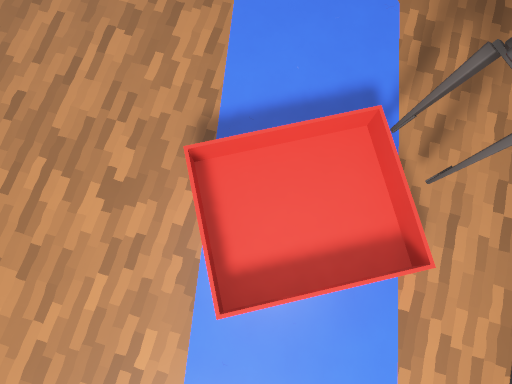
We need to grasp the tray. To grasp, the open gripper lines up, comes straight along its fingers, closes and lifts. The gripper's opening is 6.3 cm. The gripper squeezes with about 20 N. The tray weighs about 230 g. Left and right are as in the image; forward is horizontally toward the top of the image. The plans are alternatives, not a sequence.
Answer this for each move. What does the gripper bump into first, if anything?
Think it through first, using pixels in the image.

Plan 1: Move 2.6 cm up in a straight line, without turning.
Path of the gripper's tip: [409, 156] to [419, 147]
Height above the table: 3.0 cm to 5.6 cm
Nothing is in the way.
Answer: Nothing

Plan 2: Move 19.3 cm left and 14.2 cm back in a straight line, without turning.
Path of the gripper's tip: [409, 156] to [232, 289]
Height above the table: 3.0 cm to 3.0 cm
After 0.9 cm, a finger hits the tray at [384, 133].
Answer: The tray

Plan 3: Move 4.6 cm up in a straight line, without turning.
Path of the gripper's tip: [409, 156] to [428, 140]
Height above the table: 3.0 cm to 7.5 cm
Nothing is in the way.
Answer: Nothing

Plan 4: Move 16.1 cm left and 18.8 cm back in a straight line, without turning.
Path of the gripper's tip: [409, 156] to [264, 337]
Height above the table: 3.0 cm to 3.0 cm
After 1.0 cm, a finger hits the tray at [385, 135].
Answer: The tray

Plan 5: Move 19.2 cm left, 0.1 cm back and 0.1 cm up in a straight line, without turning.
Path of the gripper's tip: [409, 156] to [235, 156]
Height above the table: 3.0 cm to 3.1 cm
After 0.9 cm, a finger hits the tray at [383, 128].
Answer: The tray
